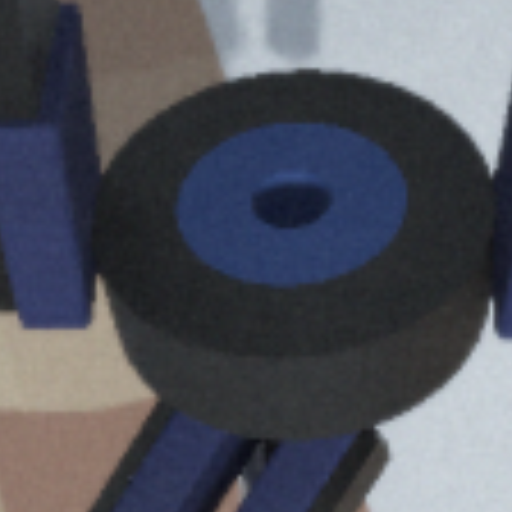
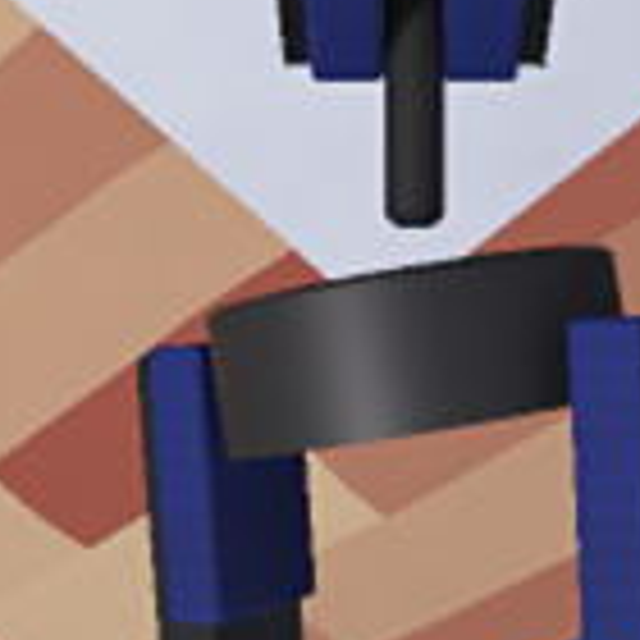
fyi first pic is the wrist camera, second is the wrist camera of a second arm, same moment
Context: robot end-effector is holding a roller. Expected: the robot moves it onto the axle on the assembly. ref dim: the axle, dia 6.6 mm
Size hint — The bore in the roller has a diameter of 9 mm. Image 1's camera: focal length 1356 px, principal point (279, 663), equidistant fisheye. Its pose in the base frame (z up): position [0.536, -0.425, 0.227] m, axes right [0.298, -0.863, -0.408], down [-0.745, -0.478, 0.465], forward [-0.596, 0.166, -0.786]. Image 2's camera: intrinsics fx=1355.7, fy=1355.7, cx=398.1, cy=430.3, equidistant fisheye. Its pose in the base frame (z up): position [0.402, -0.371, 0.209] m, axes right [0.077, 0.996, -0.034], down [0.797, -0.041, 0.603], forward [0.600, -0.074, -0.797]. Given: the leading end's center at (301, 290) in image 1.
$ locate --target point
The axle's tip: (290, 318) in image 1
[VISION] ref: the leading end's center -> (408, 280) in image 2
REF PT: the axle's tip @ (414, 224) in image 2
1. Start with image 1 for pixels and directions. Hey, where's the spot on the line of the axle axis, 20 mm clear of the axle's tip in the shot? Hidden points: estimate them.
(294, 226)

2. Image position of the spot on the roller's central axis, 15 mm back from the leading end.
(291, 202)

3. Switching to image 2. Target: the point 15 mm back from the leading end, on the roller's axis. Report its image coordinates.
(431, 416)

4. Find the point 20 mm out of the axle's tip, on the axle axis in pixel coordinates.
(415, 410)

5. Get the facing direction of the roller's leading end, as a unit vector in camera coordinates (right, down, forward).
[-0.17, -0.98, -0.05]

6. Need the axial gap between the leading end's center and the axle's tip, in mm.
5.9 mm

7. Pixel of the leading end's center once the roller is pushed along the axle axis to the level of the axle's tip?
(408, 226)

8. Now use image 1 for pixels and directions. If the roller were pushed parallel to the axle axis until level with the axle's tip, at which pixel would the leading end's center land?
(300, 315)

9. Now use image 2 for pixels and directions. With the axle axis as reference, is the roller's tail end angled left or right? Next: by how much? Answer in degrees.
right, 10°

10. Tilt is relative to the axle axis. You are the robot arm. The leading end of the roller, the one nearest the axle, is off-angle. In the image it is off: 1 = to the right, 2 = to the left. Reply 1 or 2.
2

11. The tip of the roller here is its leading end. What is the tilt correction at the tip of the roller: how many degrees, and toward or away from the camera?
4° away from the camera

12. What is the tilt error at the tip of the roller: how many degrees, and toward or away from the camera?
4° toward the camera

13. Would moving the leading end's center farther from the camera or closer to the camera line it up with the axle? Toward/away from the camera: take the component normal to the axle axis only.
closer

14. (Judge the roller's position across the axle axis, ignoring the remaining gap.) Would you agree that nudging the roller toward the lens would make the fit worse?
No

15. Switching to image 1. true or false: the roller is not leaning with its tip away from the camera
true

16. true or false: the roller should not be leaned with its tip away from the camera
false

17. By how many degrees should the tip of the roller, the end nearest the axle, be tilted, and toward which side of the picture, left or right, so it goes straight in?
6° to the left

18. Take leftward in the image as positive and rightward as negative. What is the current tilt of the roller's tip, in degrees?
-6°
